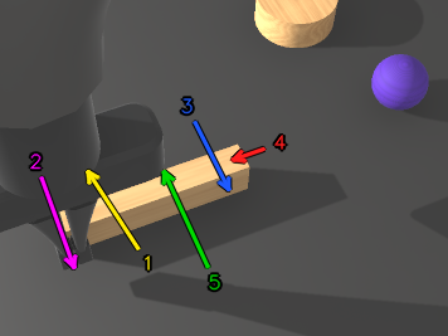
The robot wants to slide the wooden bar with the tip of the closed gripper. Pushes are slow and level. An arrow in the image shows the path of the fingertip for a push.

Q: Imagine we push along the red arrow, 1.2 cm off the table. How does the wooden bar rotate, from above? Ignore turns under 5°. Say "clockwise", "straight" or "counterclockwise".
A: straight
